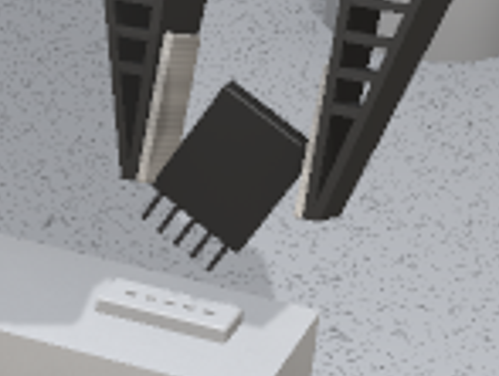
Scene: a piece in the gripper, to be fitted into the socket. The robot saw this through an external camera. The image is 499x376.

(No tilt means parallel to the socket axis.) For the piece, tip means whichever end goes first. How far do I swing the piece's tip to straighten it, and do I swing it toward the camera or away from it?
5.4°, toward the camera

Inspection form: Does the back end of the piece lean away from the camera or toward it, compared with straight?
The back end leans 5.4° toward the camera.

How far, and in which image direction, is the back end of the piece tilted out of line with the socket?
27.8° to the right

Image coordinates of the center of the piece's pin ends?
[175, 244]

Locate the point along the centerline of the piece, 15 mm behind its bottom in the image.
[225, 179]

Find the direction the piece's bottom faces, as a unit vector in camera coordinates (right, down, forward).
[-0.49, 0.73, 0.47]

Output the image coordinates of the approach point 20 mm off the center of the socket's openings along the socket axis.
[181, 195]

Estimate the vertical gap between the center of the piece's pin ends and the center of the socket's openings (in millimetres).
11

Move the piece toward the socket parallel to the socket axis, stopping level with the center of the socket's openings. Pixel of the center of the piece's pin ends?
[169, 302]

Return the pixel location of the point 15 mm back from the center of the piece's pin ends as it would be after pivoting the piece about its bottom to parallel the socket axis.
[184, 162]
